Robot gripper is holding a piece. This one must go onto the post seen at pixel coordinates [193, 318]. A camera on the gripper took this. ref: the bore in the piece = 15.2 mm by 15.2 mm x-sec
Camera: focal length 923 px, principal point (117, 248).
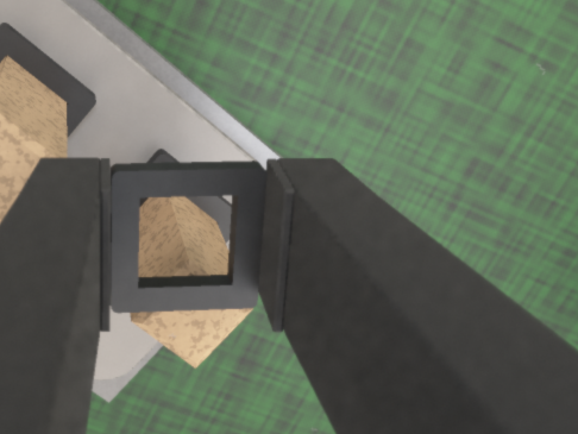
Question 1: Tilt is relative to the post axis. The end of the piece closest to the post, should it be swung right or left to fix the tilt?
It should be swung right.
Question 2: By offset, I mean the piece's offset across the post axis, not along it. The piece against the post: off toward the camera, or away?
toward the camera
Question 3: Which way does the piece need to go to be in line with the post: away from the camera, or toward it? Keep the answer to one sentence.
It needs to go away from the camera.
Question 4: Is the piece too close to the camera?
Yes.
